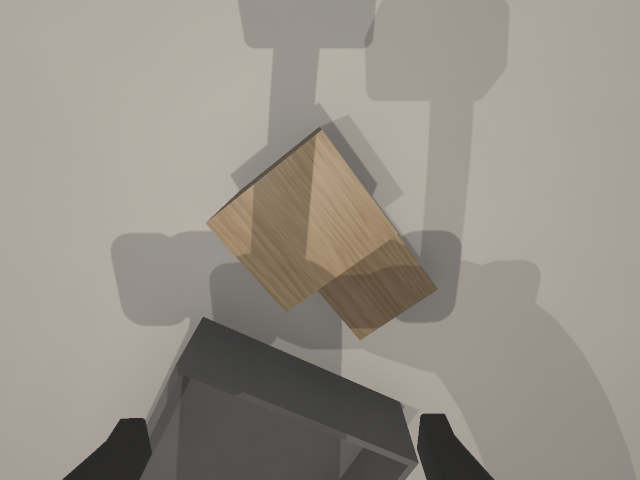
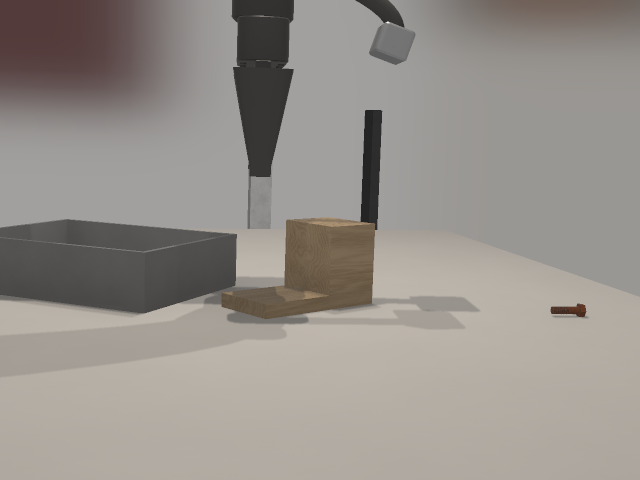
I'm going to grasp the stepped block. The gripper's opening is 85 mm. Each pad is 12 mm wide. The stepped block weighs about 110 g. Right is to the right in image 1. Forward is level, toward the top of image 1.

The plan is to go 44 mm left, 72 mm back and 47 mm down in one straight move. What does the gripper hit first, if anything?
Nothing
